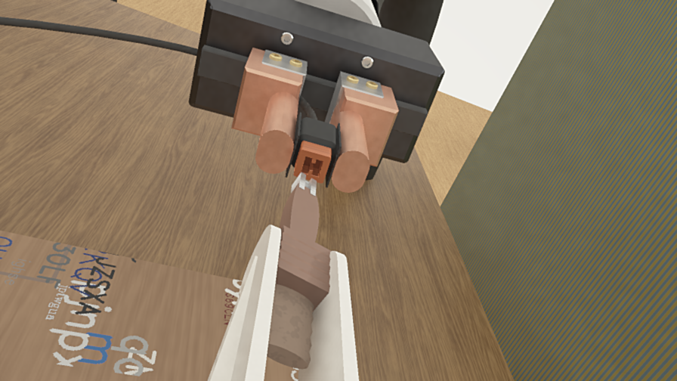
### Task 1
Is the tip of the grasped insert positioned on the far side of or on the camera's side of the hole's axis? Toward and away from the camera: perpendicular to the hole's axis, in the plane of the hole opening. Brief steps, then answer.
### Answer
Leading end at x=304, y=182, hole at x=312, y=166
Gap along the axis ≈ 18.3 mm
Pushed straight in, it lands at x=308, y=153
Its miss has a component of 12.8 px towards the camera
Scale that way ≈ 2.93 px/mm
Offset = 12.8 / 2.93 = 4.4 mm
=> camera's side
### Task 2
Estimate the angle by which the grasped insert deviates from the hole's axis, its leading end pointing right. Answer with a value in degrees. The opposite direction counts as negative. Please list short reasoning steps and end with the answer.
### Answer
Leading end at x=304, y=182
50 mm back along its center line: x=288, y=308
If it were straight, that would be at x=288, y=308
The difference has a component of 0.8 px right
At about 5.21 px/mm, that's 0.8 / 5.21 = 0.2 mm
Its rear end leans asin(0.2 / 50) = 0° that way
=> 0
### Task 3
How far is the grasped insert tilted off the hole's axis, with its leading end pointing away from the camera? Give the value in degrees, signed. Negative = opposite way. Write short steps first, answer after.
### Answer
If it were straight, the grasped insert would be seen about 29° from end-on
It's seen about 29° from end-on
Its rear end leans 29 - 29 = 0°
=> 0
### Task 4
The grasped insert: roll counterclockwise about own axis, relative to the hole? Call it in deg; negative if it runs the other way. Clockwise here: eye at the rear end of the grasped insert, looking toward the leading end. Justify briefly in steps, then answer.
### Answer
Across its leading end, its midline runs from x=296, y=178 to x=311, y=187
Matched to the hole, that would run from x=295, y=180 to x=312, y=185
So it's rolled about 17° clockwise
=> -17
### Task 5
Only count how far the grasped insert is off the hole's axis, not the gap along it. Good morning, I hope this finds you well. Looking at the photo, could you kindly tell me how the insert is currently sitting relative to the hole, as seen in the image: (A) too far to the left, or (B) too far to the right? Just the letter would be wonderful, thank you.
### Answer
A
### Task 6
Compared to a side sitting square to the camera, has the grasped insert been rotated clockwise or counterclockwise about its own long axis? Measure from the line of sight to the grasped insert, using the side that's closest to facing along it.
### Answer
clockwise
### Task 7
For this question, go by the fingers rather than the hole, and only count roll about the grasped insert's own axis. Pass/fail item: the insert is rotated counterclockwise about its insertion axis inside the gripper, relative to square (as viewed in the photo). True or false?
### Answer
False
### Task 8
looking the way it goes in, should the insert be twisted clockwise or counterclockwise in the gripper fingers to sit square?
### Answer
counterclockwise
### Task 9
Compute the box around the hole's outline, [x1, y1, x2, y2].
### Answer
[301, 157, 323, 176]
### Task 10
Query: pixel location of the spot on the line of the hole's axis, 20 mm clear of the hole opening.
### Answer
x=308, y=200
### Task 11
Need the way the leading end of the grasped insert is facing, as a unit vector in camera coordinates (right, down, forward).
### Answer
[0.00, -0.49, 0.87]
